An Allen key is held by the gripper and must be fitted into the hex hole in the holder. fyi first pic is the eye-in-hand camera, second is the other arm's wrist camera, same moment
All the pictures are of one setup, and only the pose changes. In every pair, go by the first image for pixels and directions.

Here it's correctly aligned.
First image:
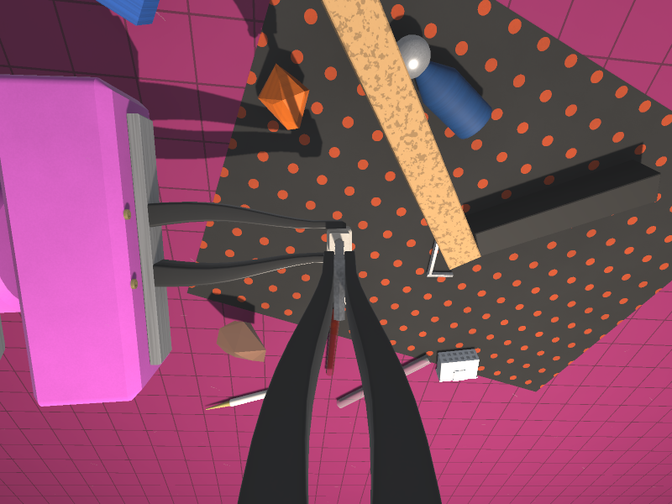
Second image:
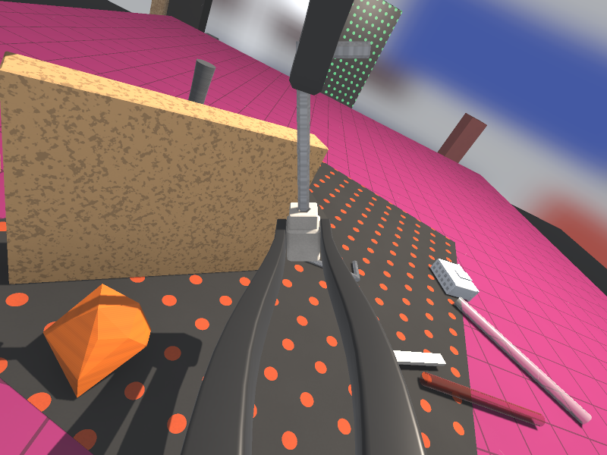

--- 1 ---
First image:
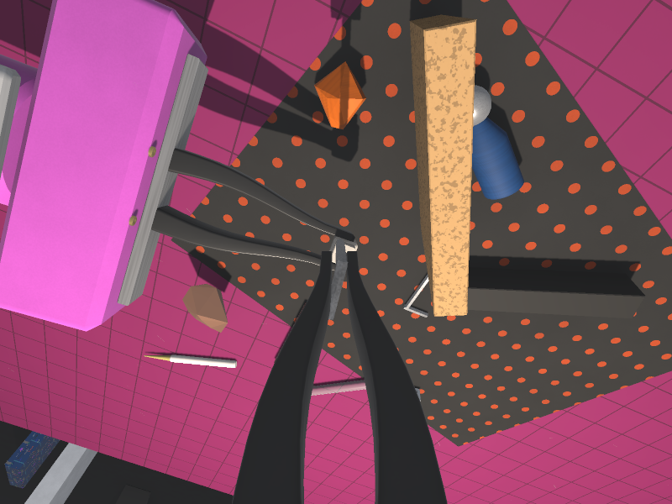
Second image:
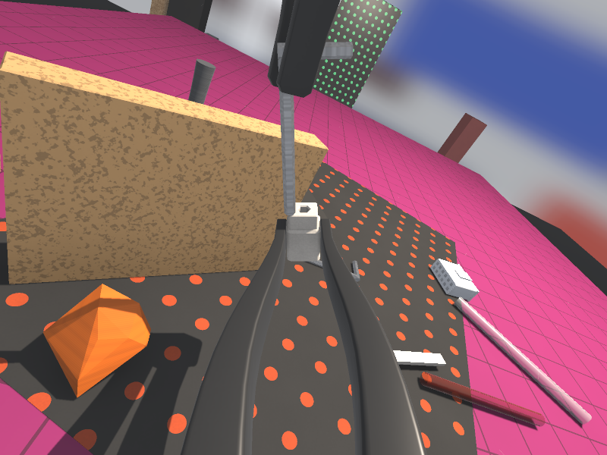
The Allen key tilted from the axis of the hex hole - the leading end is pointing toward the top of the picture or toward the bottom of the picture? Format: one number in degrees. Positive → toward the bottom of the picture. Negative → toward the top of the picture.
0
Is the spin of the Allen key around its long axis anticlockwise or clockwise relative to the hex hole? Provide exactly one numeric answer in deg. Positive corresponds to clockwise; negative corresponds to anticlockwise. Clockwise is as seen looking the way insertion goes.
-7
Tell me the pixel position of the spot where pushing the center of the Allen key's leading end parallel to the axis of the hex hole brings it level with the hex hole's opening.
[340, 242]
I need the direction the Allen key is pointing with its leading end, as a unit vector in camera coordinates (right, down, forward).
[0.00, -0.18, 0.98]
